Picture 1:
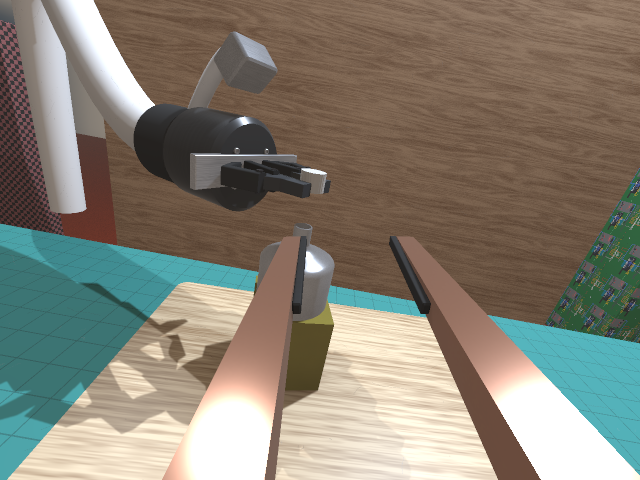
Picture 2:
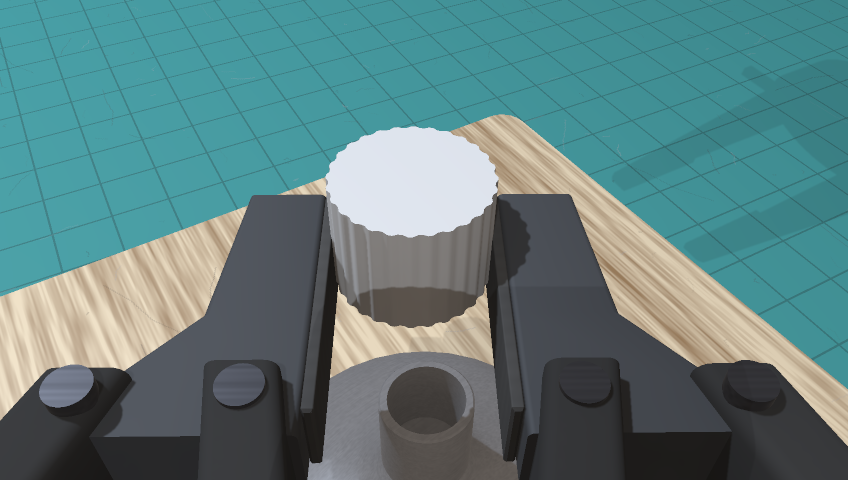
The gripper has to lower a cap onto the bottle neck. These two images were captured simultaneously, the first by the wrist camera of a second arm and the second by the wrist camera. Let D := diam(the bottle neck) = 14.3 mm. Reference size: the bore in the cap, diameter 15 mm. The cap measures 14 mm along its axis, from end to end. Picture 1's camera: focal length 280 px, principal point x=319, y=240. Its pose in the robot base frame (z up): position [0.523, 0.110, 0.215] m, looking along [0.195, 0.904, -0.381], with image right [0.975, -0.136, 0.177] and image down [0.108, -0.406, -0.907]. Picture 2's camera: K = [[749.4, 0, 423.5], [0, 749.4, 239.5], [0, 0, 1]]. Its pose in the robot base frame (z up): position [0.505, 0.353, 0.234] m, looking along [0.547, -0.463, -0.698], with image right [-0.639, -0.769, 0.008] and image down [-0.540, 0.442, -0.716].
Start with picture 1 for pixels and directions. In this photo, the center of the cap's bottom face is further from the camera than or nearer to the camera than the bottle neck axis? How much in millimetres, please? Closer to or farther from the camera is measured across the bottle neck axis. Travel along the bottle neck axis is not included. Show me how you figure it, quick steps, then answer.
Picture 1: leading end at x=310, y=190, bottle neck at x=303, y=226
Picture 2: leading end at x=412, y=268, bottle neck at x=426, y=399
Let g be the gap along the axis, d the offset away from picture 1's camera, and s the offset to the right in picture 1
s ≈ 1.0 mm
In picture 1 it looks 26.9 mm out along the axis: 0.94 g + 0.34 d = 26.9
In picture 2 it looks -2.0 mm across the axis (right is positive): -0.84 d - 0.54 s = -2.0
Solving: g = 28.0 mm, d = 1.7 mm
Answer: Further, 1.7 mm
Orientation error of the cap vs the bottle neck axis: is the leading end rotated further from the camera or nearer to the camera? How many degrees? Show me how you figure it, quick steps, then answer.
If it were straight, the cap would be seen about 77° from end-on
It's seen about 77° from end-on
Its back end leans 77 - 77 = 0°
Answer: 0°
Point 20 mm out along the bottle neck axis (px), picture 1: x=307, y=201
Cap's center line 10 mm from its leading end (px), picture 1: x=313, y=177
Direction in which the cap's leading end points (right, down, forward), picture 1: [-0.18, 0.91, 0.38]
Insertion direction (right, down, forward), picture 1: [-0.18, 0.91, 0.38]
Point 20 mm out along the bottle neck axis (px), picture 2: x=428, y=310
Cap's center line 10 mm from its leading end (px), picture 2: x=412, y=206
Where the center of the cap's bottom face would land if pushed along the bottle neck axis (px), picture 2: x=412, y=399
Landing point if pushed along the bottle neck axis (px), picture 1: x=305, y=225
